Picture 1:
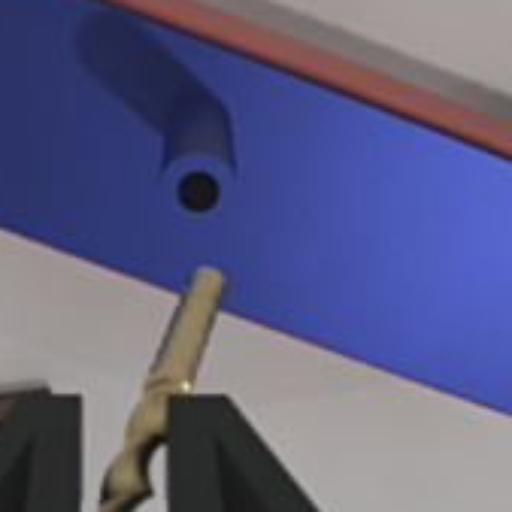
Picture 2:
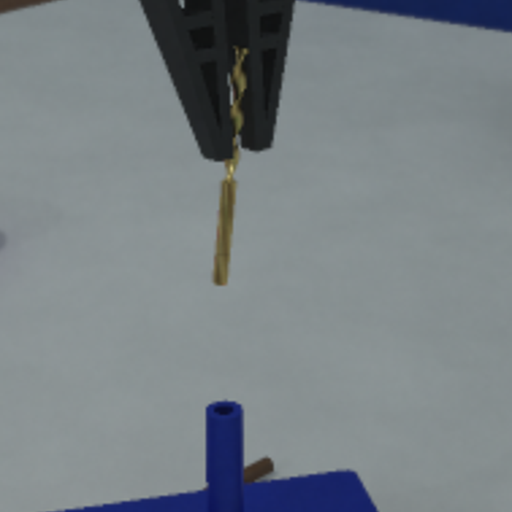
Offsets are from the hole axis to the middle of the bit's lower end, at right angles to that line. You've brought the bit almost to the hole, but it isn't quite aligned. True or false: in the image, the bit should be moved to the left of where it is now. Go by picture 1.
True
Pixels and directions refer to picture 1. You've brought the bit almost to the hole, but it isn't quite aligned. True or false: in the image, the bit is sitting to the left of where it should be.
False
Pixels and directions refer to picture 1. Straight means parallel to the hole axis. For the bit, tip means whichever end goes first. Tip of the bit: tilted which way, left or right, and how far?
7° to the right
